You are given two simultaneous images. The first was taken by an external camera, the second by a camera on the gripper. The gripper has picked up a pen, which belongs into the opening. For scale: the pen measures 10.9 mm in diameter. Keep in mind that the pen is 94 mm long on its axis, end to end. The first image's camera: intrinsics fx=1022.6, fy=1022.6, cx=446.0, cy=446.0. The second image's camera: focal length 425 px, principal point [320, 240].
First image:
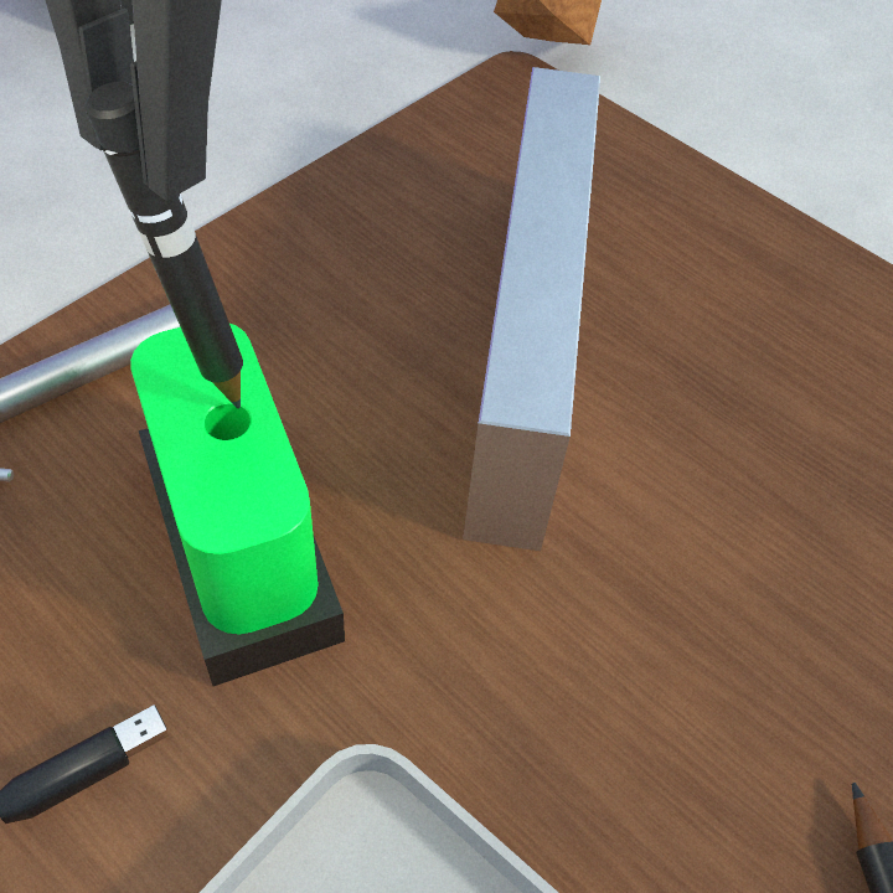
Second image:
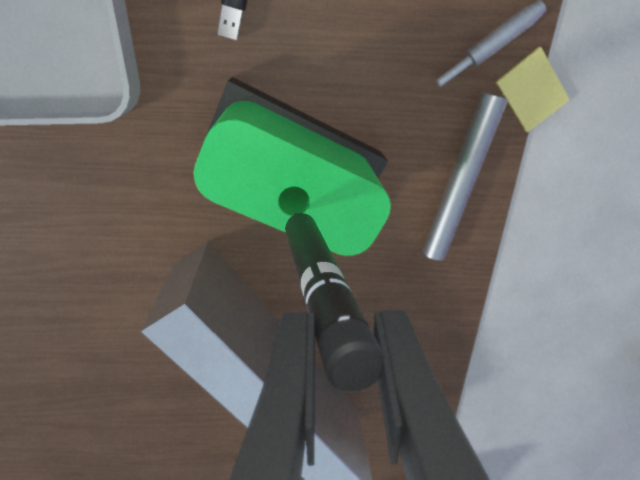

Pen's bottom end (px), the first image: [238, 407]
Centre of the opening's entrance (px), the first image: [227, 420]
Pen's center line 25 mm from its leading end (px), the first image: [212, 343]
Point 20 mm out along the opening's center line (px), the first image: [217, 371]
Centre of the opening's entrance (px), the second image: [294, 201]
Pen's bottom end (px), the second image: [295, 213]
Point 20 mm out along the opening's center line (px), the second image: [295, 223]
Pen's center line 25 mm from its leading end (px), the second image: [304, 236]
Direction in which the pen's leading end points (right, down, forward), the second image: [-0.17, -0.35, 0.92]
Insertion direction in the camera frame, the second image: [-0.07, -0.44, 0.89]
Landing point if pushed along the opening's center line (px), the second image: [295, 212]
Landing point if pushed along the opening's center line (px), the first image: [239, 410]

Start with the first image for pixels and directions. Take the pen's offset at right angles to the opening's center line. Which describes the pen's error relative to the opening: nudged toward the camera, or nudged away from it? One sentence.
It's nudged away from the camera.

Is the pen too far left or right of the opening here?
right

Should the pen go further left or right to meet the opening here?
left

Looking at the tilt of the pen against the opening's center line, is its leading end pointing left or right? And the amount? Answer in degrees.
7.7° right

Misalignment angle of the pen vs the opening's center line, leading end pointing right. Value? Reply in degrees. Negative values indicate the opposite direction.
7.7
